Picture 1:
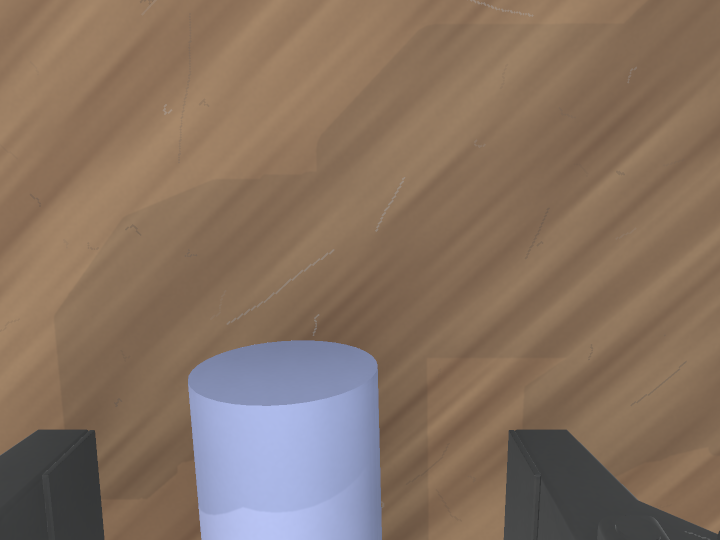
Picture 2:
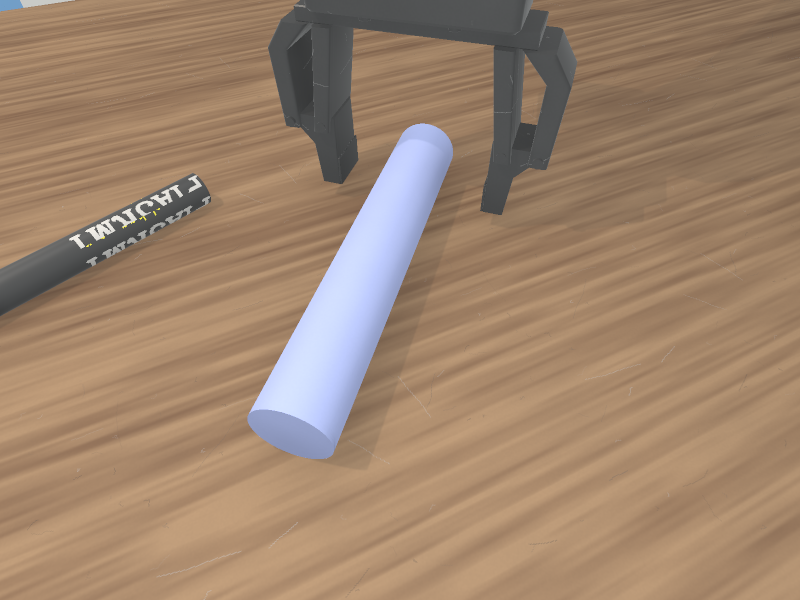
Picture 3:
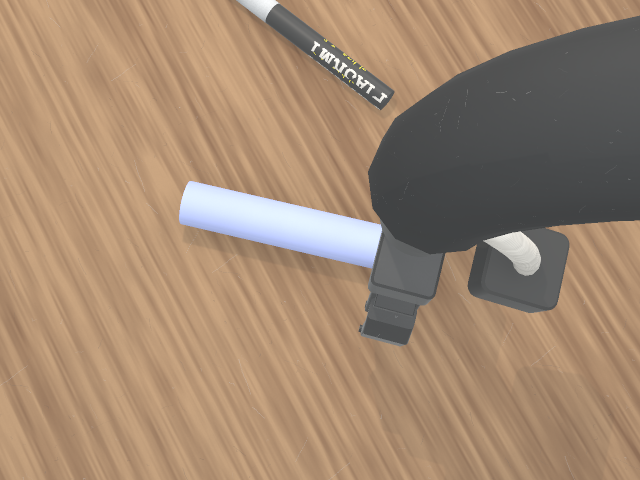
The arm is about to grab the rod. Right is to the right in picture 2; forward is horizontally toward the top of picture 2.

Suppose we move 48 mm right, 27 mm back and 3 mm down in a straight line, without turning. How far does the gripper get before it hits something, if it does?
About 19 mm
